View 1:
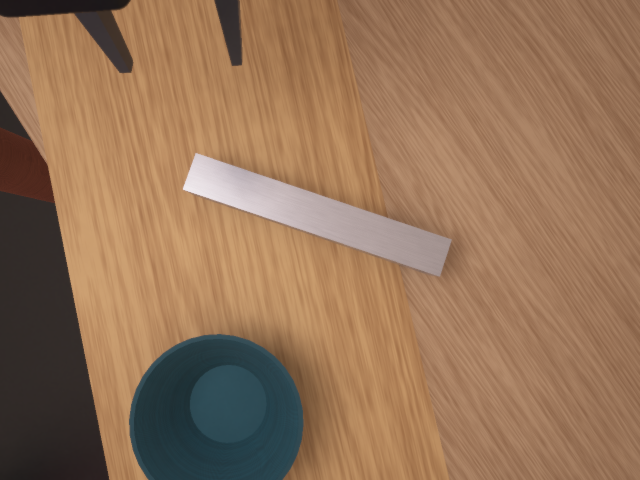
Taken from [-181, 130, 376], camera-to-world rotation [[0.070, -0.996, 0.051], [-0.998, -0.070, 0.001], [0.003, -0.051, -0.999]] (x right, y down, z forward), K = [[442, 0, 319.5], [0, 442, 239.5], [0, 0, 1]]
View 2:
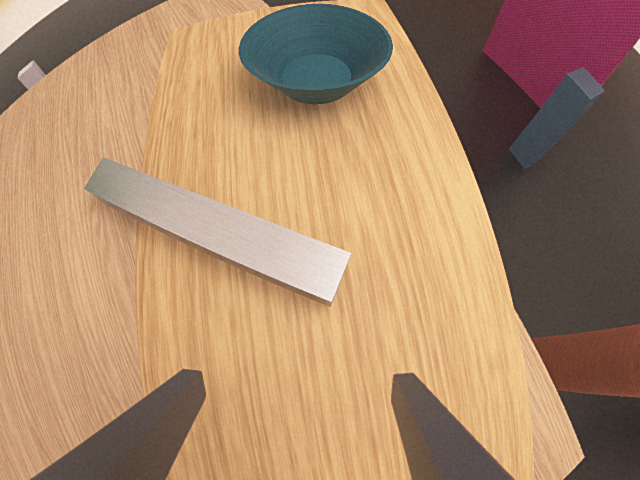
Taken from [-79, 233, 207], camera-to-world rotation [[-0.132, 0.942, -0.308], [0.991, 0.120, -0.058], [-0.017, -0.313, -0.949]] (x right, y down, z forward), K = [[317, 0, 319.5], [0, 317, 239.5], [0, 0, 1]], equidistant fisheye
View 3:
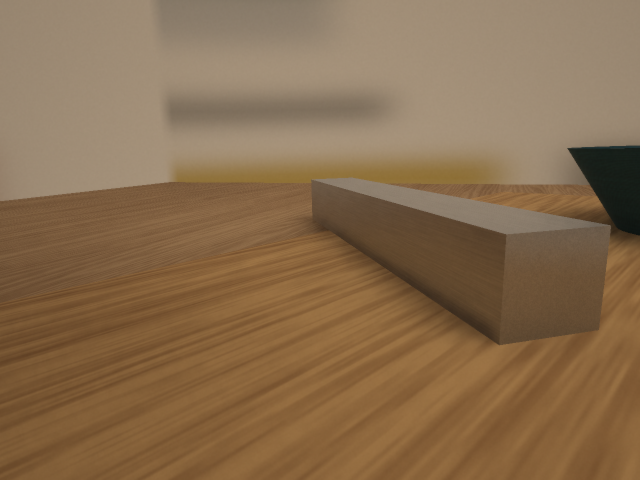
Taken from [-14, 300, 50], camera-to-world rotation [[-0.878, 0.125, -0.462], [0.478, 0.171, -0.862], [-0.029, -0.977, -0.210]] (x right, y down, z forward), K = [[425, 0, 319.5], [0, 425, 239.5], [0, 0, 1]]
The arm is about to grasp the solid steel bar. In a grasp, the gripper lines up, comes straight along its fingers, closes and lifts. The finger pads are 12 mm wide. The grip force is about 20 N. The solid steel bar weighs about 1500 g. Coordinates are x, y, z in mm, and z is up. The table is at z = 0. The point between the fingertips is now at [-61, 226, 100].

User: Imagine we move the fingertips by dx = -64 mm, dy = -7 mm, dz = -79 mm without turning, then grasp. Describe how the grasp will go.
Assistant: A finger hits the solid steel bar on the way in.

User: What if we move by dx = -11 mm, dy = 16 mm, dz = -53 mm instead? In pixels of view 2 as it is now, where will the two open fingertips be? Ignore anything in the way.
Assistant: [275, 355] and [403, 353]

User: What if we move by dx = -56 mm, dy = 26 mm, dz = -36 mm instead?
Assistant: [305, 264] and [439, 262]

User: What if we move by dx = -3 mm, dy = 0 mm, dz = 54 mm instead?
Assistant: [108, 396] and [456, 411]

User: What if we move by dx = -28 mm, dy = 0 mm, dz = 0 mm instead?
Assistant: [216, 304] and [400, 304]
